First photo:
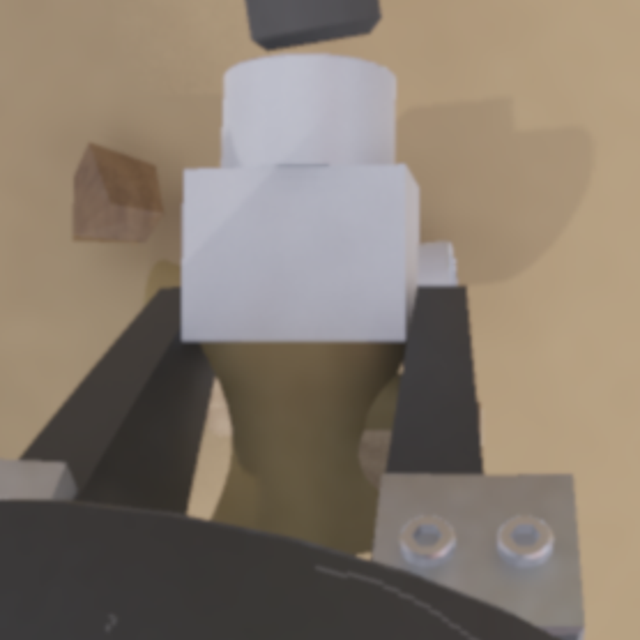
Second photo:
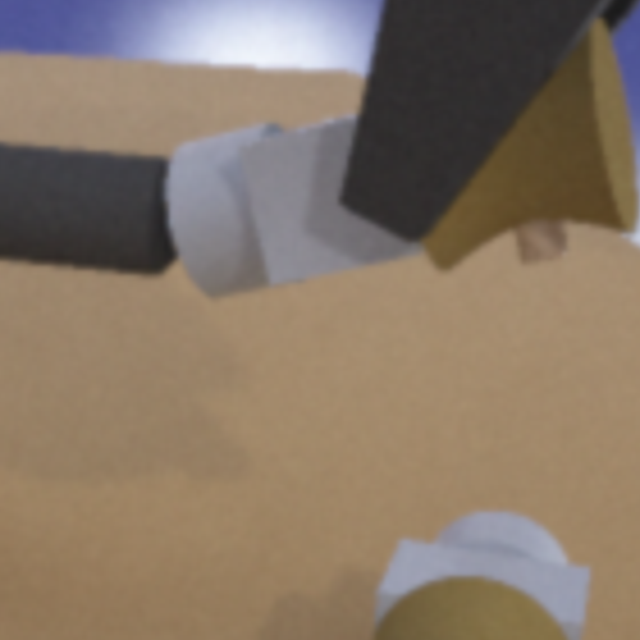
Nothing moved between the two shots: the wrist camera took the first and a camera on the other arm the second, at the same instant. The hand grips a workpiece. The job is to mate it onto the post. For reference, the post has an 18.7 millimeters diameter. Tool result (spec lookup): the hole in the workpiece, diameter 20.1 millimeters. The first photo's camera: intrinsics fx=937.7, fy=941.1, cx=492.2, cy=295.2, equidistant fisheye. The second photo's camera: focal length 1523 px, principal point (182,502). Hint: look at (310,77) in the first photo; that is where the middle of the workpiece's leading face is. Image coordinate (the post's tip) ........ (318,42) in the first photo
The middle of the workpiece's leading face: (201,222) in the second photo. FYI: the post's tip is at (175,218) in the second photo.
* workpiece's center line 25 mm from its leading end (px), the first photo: (306,255)
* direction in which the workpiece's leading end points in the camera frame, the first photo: [0.00, -1.00, 0.03]
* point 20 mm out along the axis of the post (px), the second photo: (301,230)
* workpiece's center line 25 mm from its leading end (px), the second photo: (353,187)
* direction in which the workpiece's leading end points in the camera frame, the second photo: [-0.89, 0.12, 0.43]
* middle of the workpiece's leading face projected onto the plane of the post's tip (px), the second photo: (172,219)
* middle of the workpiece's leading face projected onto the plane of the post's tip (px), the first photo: (305,44)

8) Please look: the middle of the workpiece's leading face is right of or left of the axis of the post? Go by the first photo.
left

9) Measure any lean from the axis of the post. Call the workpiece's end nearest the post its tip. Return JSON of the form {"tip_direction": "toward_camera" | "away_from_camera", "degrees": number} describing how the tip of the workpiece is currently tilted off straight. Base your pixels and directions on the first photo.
{"tip_direction": "away_from_camera", "degrees": 17}

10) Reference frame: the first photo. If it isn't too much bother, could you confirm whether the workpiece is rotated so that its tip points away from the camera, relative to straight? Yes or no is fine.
Yes
